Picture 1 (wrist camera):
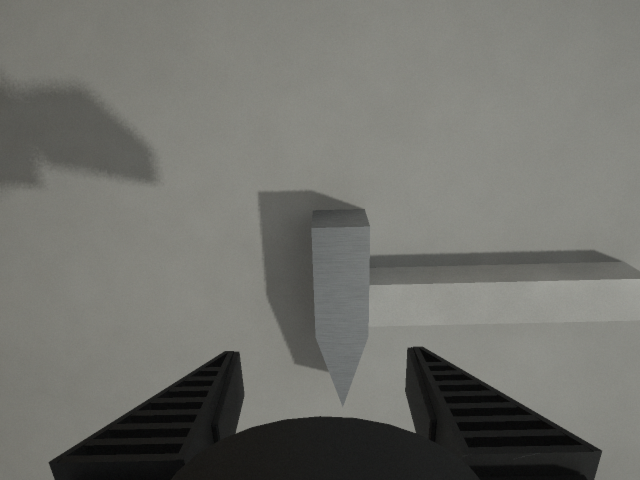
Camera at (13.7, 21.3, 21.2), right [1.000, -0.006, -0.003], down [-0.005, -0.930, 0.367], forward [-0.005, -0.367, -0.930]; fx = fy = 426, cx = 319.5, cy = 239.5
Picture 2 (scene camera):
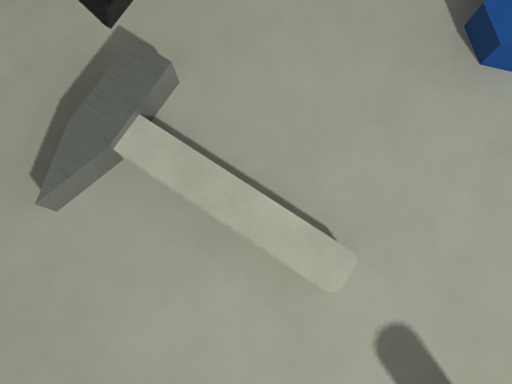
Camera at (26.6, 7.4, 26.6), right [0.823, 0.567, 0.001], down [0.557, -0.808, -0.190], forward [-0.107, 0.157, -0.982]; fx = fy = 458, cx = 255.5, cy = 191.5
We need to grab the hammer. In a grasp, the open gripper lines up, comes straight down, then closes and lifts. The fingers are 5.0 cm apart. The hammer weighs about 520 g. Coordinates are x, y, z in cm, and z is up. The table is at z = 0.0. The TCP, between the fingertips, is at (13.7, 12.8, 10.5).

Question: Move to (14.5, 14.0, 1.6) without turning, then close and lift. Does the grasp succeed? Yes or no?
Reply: Yes

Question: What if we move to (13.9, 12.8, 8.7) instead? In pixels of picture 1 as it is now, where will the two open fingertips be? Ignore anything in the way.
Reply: (258, 337) and (403, 334)

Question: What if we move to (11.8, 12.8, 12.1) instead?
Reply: (164, 411) and (348, 407)

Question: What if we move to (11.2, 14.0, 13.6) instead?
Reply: (109, 419) and (327, 414)
